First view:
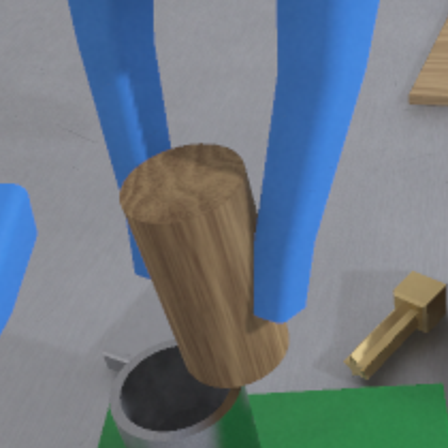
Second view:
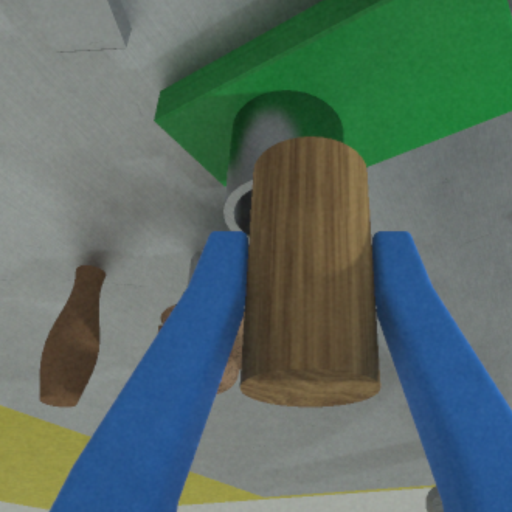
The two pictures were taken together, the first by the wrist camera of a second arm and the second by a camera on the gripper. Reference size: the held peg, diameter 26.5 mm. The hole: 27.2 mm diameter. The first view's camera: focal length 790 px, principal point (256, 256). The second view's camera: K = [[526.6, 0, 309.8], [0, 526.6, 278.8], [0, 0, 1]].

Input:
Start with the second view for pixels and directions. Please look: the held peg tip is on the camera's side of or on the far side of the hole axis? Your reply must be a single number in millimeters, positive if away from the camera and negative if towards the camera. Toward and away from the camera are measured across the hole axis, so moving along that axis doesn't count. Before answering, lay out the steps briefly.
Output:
The second view: tip at (310, 176), hole at (285, 217)
The first view: tip at (236, 344), hole at (175, 385)
Let g be the gap along the axis, d the offset away from the second view's camera, and s the offset to the right in the second view
s ≈ 5.9 mm
In the second view it looks -9.7 mm out along the axis: 0.79 g + 0.62 d - 0.02 s = -9.7
In the first view it looks 4.5 mm out along the axis: 0.7 g - 0.42 d - 0.58 s = 4.5
Solving: g = 1.2 mm, d = -16.9 mm
Final answer: -16.9
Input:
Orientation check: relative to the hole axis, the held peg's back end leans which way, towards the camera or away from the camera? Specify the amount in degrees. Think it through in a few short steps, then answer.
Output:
If it were straight, the held peg would be seen about 48° from end-on
It's seen about 52° from end-on
Its back end leans 52 - 48 = 4° away from the camera, so its tip points towards the camera
Final answer: 4 deg away
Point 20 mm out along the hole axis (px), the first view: (155, 325)
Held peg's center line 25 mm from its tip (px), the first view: (212, 271)
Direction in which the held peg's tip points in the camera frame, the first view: [0.20, 0.73, 0.65]
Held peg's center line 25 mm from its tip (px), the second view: (310, 270)
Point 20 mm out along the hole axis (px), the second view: (284, 282)
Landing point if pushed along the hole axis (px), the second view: (310, 172)
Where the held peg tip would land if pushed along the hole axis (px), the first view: (237, 347)
